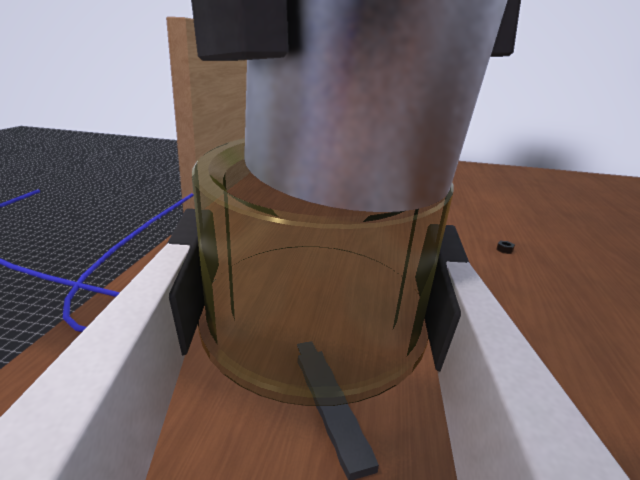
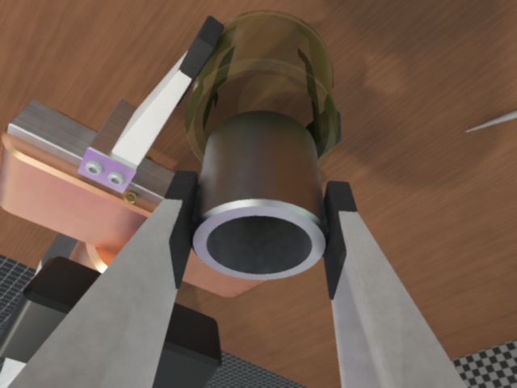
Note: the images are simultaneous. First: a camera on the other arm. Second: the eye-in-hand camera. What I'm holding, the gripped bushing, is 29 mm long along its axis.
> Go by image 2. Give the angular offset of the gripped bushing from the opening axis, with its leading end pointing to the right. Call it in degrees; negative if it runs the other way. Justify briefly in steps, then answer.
Leading end at (260, 157)
20 mm back along its center line: (259, 214)
If it were straight, that would be at (256, 211)
The difference has a component of 3.6 px to the right
At about 4.31 px/mm, that's 3.6 / 4.31 = 0.8 mm
Its rear end leans asin(0.8 / 20) = 2° that way, so its leading end points to the left
Answer: -2

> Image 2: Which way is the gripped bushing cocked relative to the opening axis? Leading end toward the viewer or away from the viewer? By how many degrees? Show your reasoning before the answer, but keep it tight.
If it were straight, the gripped bushing would be seen about 39° from end-on
It's seen about 42° from end-on
Its rear end leans 42 - 39 = 3° away from the viewer, so its leading end points toward the viewer
Answer: toward, 3 degrees

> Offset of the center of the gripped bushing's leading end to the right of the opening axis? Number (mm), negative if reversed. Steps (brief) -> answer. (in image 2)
Leading end at (260, 157), opening at (260, 134)
Gap along the axis ≈ 2.2 mm
Pushed straight in, it lands at (261, 152)
Its miss has a component of 1.9 px to the right
Scale that way ≈ 3.68 px/mm
Offset = 1.9 / 3.68 = 0.5 mm
Answer: 0.5

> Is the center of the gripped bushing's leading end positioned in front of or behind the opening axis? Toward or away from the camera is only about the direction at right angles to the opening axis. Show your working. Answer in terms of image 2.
Image 2: leading end at (260, 157), opening at (260, 134)
Image 1: leading end at (347, 164), opening at (323, 166)
Let g be the gap along the axis, d the offset away from image 2's camera, and s the offset to the right in image 2
s ≈ 0.5 mm
In image 2 it looks 6.0 mm out along the axis: 0.57 g + 0.82 d = 6.0
In image 1 it looks 0.5 mm out along the axis: 0.94 g - 0.28 d + 0.18 s = 0.5
Solving: g = 2.2 mm, d = 5.8 mm
Answer: behind
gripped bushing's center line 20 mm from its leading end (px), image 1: (372, 11)
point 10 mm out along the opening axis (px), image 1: (327, 102)
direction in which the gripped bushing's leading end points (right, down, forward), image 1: [-0.12, 0.85, 0.51]
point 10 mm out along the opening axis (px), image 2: (258, 158)
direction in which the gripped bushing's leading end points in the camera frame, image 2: [0.02, -0.74, 0.67]
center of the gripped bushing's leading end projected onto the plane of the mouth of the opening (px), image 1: (346, 178)

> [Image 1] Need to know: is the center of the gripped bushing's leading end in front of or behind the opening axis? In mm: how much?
in front, 4.5 mm
